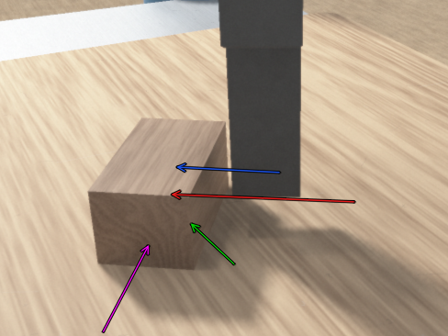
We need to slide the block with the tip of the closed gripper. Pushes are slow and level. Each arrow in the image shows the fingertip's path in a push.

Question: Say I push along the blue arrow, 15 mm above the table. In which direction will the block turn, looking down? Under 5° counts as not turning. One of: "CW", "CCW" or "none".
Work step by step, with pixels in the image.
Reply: The push goes from [279, 172] to [177, 167].
In the image, it goes mostly left.
The center of mass is at [165, 188].
The push's line passes above the center of mass.
Pushing left, above the center of mass, turns it counterclockwise.
Answer: CCW
